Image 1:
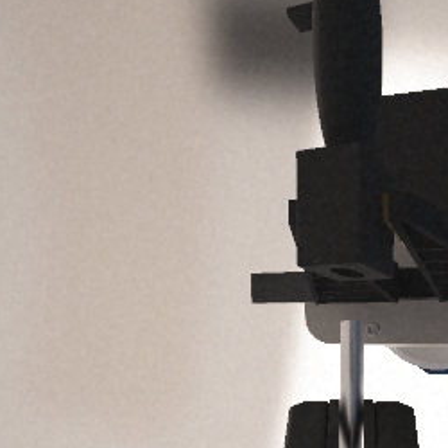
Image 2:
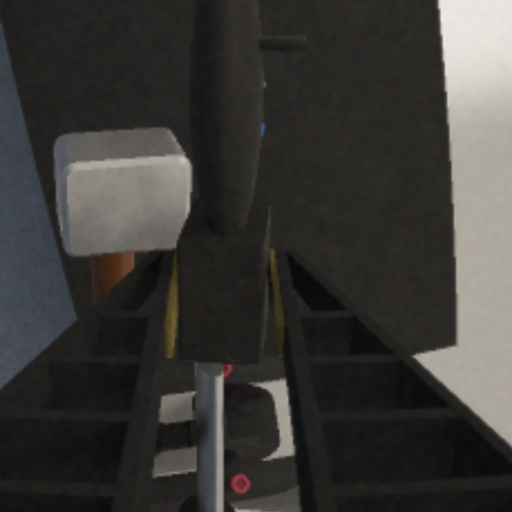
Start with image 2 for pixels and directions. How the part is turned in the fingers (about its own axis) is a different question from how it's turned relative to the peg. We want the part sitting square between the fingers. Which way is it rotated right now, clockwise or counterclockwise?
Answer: Right now it's rotated clockwise, by 6°.
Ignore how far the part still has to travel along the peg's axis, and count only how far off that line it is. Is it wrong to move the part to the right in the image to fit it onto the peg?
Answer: Yes
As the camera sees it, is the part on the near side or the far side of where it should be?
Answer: the near side
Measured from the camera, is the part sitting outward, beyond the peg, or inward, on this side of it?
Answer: Inward
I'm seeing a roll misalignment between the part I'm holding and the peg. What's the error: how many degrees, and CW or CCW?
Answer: 21° CW
